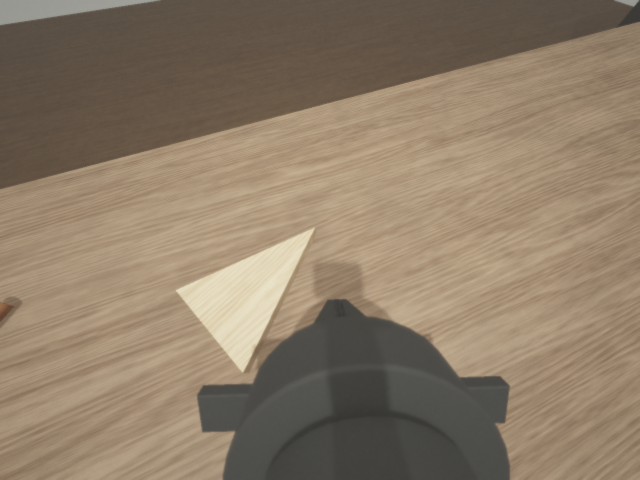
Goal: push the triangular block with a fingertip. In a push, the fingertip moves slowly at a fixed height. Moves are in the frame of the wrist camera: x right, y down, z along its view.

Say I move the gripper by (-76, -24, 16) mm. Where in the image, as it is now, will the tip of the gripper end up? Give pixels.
(238, 272)

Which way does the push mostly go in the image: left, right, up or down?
left

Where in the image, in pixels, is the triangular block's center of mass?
(250, 292)

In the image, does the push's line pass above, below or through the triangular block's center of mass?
Above it

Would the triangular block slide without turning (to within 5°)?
No
